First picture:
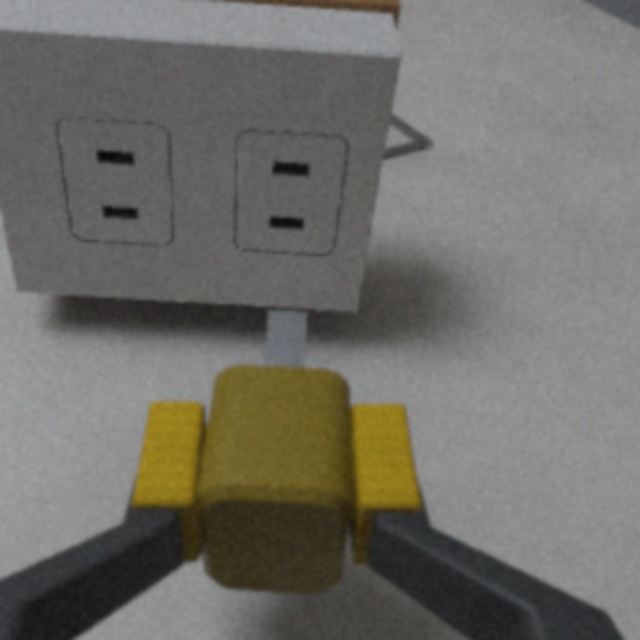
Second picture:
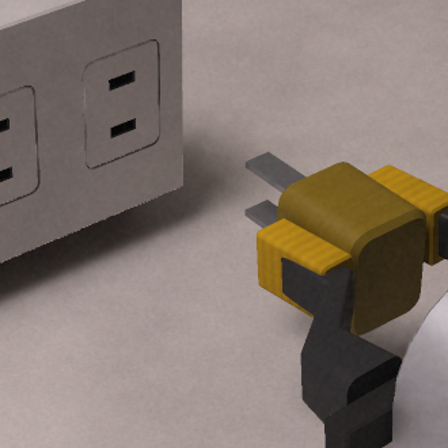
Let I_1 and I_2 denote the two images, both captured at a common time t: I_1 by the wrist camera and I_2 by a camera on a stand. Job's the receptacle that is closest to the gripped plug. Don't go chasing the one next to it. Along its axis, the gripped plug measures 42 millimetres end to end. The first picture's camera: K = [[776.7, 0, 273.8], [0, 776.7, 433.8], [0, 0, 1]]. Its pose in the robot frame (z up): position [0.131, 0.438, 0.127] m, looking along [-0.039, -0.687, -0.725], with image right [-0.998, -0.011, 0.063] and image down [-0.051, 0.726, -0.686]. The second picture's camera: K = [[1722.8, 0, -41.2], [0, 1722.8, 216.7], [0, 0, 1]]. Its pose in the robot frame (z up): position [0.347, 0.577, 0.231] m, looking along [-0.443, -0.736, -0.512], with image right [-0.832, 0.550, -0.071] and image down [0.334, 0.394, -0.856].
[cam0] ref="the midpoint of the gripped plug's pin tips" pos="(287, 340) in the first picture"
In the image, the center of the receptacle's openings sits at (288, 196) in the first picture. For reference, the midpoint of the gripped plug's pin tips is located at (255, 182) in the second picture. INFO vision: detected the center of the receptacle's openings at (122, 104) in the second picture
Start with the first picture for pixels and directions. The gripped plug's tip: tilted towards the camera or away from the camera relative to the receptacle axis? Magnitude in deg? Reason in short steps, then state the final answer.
If it were straight, the gripped plug would be seen about 40° from end-on
It's seen about 43° from end-on
Its rear end leans 43 - 40 = 3° away from the camera, so its tip points towards the camera
Answer: 3 degrees towards

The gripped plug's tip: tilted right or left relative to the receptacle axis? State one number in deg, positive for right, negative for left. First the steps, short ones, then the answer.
Tip at (287, 340)
30 mm back along its center line: (277, 480)
If it were straight, that would be at (287, 472)
The difference has a component of 10.3 px left
At about 6.79 px/mm, that's 10.3 / 6.79 = 1.5 mm
Its rear end leans asin(1.5 / 30) = 3° that way, so its tip points right
Answer: 3

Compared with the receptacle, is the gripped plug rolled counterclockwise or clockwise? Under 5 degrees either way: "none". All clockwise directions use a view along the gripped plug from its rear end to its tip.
none

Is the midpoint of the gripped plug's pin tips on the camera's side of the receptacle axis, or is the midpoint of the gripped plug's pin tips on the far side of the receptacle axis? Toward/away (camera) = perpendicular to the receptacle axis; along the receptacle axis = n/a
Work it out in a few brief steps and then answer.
The first picture: tip at (287, 340), receptacle at (288, 196)
The second picture: tip at (255, 182), receptacle at (122, 104)
Let g be the gap along the axis, d the offset away from the first picture's camera, and s the offset to the right in the first picture
s ≈ -0.3 mm
In the first picture it looks 23.8 mm out along the axis: 0.49 g + 0.87 d = 23.8
In the second picture it looks 33.5 mm out along the axis: 0.71 g + 0.5 d + 0.5 s = 33.5
Solving: g = 46.6 mm, d = 1.1 mm
Answer: far side

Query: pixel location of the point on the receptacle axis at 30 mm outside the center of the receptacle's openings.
(289, 279)

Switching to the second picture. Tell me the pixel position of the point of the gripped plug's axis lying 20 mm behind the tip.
(316, 225)

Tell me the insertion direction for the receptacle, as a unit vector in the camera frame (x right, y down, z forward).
[-0.55, -0.39, 0.74]

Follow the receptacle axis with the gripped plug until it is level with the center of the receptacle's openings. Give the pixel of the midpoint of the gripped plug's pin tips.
(121, 108)

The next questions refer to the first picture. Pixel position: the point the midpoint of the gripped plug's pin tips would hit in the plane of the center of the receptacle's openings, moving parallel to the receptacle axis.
(287, 200)
